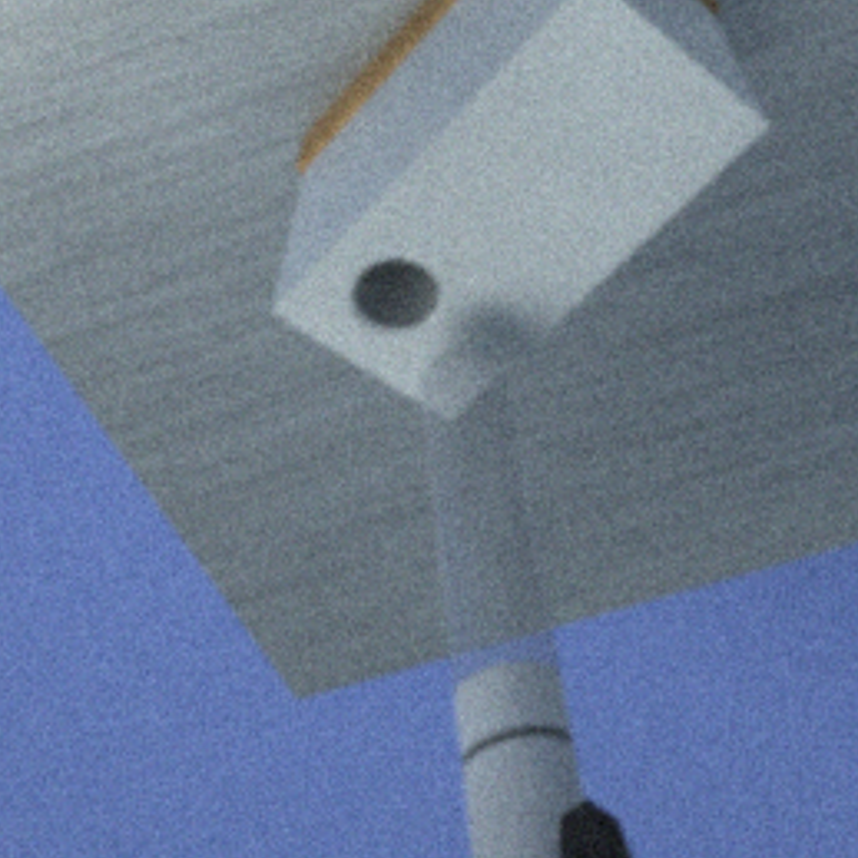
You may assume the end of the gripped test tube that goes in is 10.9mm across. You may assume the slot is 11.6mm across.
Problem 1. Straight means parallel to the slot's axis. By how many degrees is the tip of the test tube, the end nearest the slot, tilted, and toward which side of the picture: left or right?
7° to the left
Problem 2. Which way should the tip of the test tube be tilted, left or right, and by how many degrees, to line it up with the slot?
Right, 7 degrees
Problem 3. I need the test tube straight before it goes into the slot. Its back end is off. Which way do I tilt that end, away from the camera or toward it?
Toward the camera.
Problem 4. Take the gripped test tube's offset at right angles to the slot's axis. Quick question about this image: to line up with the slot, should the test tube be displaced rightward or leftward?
It should be displaced leftward.
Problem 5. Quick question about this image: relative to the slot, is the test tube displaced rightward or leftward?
It's displaced rightward.
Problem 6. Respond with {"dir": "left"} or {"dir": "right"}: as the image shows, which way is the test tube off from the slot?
{"dir": "right"}
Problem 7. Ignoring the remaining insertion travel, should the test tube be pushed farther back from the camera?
No.
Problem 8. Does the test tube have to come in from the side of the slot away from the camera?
Yes
